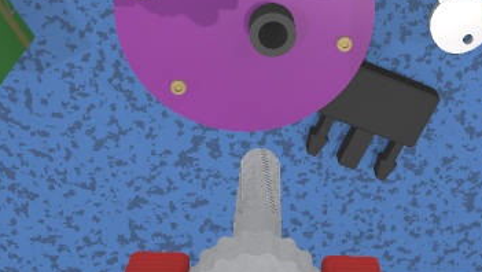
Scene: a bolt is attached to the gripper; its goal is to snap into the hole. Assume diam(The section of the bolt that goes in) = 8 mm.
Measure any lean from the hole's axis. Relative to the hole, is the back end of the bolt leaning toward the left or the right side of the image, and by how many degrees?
Toward the left side, 2 degrees
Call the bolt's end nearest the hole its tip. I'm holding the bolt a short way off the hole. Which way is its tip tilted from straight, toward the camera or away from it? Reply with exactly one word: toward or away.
away
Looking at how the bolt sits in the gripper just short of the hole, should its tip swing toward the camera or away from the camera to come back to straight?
Its tip should swing 7° toward the camera.
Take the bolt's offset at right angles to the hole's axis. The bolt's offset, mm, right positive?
-5.7 mm
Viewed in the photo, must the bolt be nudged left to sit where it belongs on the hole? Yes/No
No
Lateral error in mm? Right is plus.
-5.7 mm
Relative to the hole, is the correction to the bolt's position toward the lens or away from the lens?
Toward the lens
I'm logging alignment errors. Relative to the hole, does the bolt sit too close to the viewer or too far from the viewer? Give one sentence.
It sits too far from the viewer.
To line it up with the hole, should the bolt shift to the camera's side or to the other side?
the camera's side
